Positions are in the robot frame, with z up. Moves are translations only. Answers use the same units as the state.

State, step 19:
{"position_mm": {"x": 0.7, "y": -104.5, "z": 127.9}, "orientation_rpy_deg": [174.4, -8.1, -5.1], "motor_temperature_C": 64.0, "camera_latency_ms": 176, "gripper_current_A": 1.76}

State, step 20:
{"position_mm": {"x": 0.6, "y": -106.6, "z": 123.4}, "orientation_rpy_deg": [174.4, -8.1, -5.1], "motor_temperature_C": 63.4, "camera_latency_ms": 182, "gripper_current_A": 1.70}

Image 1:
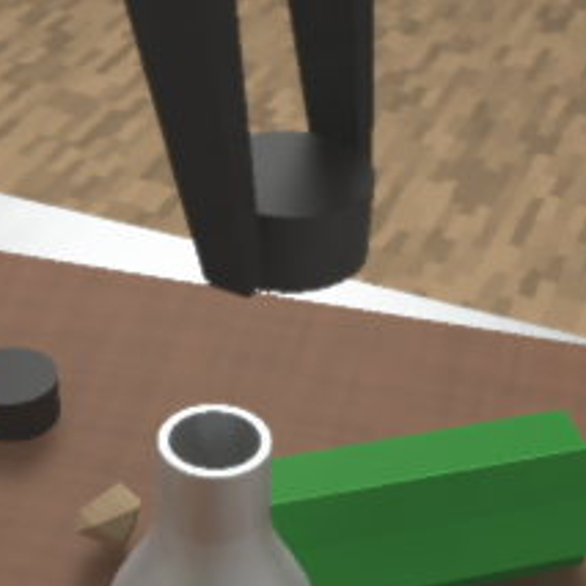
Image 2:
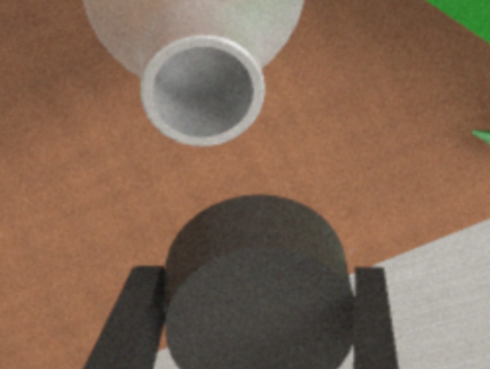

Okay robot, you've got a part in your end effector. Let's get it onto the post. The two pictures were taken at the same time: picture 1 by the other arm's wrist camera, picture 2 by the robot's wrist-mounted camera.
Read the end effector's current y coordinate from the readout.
-106.6
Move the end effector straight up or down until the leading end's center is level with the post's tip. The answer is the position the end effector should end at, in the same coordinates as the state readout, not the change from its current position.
{"x": 0.6, "y": -106.6, "z": 86.3}
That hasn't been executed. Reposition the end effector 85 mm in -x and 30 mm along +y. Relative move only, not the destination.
{"x": -85.0, "y": 30.0, "z": 0.0}
